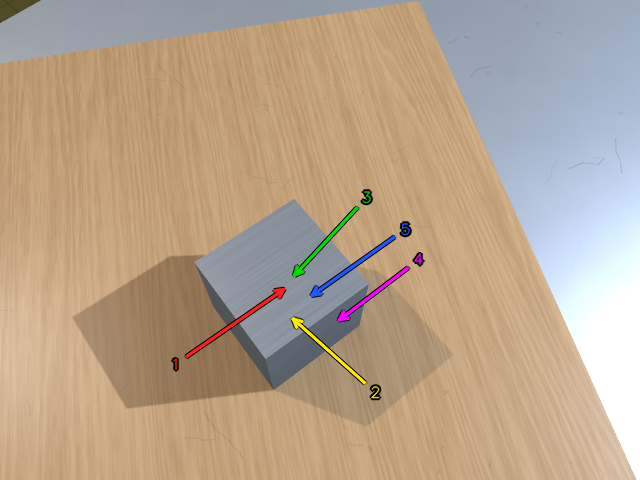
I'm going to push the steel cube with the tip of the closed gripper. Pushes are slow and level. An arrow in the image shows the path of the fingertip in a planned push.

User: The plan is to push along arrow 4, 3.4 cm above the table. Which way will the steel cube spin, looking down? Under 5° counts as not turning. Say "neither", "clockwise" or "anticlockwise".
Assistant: clockwise
